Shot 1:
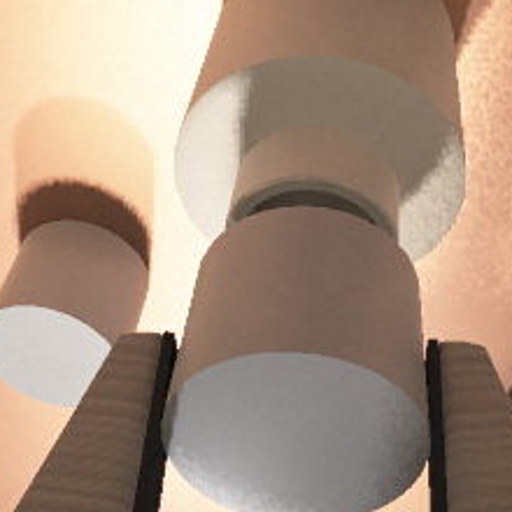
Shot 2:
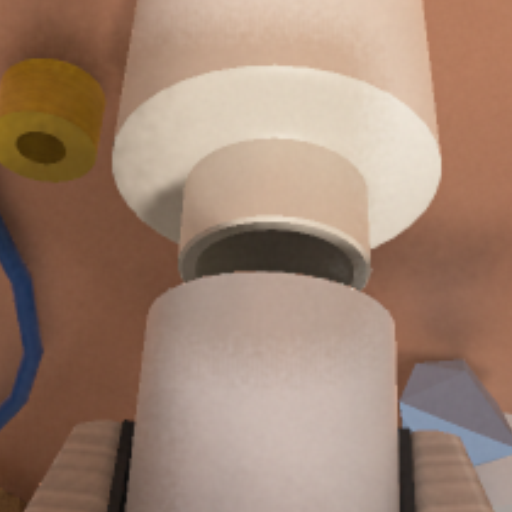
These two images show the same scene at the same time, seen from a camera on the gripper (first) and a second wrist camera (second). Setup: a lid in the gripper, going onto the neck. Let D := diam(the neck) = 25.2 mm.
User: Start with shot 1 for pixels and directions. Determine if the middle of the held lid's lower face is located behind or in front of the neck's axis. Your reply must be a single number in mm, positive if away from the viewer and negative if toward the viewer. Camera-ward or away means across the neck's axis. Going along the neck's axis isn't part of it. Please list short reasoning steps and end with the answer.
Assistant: Shot 1: leading end at (307, 294), neck at (310, 245)
Shot 2: leading end at (271, 328), neck at (274, 274)
Let g be the gap along the axis, d the offset away from shot 1's camera, and s the offset to the right in shot 1
s ≈ 0.4 mm
In shot 1 it looks 6.9 mm out along the axis: 0.64 g + 0.77 d = 6.9
In shot 2 it looks 7.0 mm out along the axis: 0.84 g - 0.54 d - 0.03 s = 7.0
Solving: g = 9.2 mm, d = 1.3 mm
Final answer: +1.3
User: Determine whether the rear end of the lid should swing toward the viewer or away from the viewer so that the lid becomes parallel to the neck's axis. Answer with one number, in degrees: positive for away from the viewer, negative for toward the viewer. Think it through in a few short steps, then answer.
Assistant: If it were straight, the lid would be seen about 43° from end-on
It's seen about 39° from end-on
Its rear end leans 43 - 39 = 4° toward the viewer, so its leading end points away from the viewer
Final answer: +4
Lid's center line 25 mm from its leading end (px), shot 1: (297, 418)
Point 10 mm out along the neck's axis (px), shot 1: (305, 290)
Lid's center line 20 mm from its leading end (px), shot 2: (264, 476)
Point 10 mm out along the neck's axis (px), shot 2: (273, 339)
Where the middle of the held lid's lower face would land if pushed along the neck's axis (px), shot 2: (272, 268)
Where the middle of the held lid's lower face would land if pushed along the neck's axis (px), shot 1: (312, 252)
